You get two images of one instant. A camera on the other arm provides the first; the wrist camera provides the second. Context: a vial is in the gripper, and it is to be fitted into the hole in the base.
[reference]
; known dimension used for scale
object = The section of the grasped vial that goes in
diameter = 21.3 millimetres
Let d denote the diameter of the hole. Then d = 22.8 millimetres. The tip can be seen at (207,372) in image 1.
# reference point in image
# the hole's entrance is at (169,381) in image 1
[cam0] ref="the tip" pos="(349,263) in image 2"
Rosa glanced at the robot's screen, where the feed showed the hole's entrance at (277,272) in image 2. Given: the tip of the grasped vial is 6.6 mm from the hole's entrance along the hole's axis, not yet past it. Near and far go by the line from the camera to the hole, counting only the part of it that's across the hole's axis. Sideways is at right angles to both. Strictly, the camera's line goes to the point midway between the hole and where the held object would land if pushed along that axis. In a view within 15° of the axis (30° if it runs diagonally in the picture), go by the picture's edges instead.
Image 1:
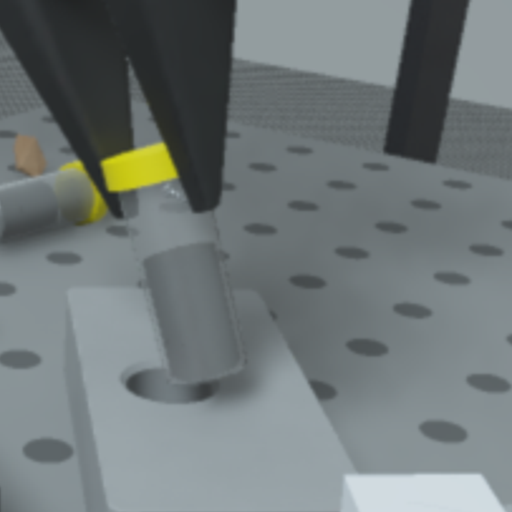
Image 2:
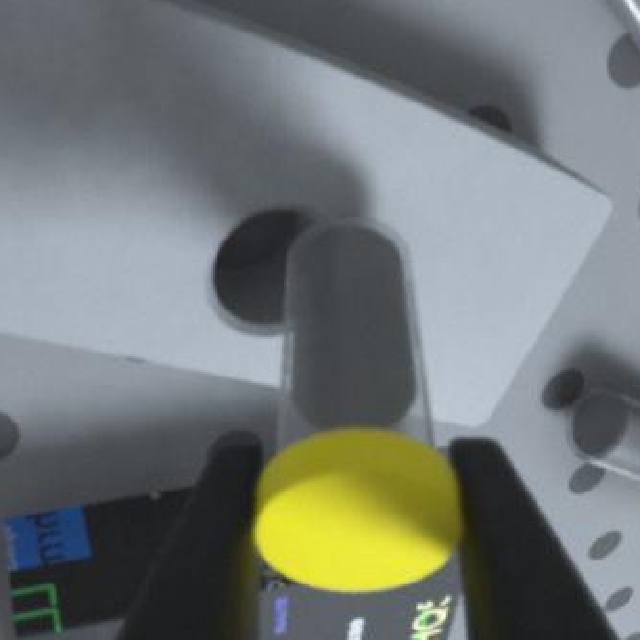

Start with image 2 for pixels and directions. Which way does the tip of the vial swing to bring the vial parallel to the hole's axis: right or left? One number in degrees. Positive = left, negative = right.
21
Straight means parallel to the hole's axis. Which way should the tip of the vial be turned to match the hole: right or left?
Left
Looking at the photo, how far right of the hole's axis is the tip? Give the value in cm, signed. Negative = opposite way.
1.1
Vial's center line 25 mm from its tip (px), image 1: (184,277)
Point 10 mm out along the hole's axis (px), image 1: (173,346)
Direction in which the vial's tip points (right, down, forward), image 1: [0.26, 0.91, 0.32]
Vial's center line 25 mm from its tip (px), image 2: (352,362)
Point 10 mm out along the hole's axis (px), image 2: (294,299)
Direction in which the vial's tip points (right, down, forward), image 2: [-0.03, -0.76, 0.65]
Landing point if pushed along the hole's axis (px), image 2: (336,247)
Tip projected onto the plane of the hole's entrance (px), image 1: (204,395)
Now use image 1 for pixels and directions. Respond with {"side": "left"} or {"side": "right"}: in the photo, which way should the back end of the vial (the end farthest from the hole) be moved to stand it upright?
{"side": "right"}
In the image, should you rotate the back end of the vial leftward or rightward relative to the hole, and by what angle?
Rightward, 19°
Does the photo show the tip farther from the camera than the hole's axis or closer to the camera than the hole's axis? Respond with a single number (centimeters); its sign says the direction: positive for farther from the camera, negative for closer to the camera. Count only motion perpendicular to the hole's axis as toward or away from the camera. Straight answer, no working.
-0.7
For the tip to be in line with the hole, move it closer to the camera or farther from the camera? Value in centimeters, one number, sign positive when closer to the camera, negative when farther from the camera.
-0.7
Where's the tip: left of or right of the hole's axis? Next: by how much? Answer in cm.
0.9 cm right
